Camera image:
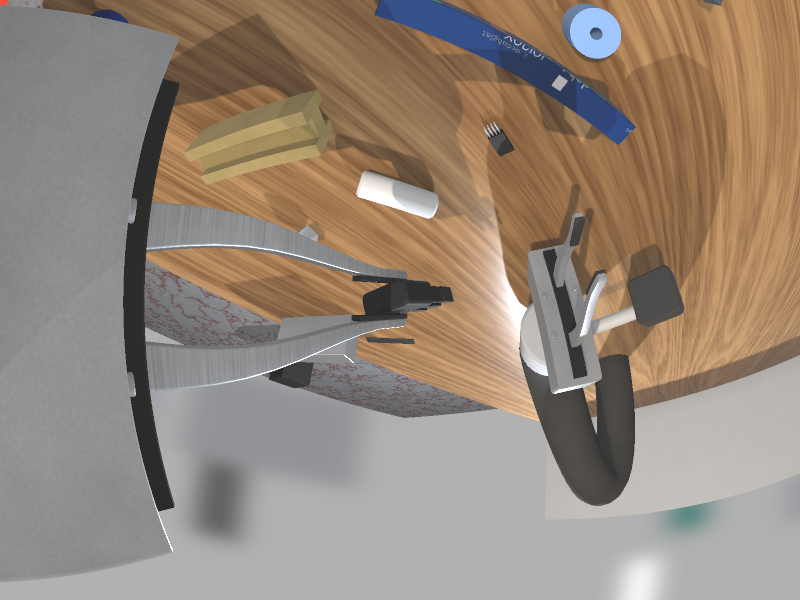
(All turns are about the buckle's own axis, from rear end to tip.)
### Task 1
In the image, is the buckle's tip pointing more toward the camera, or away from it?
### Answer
away
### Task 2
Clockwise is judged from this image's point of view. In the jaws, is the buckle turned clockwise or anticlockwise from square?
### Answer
anticlockwise
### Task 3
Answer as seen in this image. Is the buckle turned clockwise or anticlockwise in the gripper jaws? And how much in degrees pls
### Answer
17.7 degrees anticlockwise
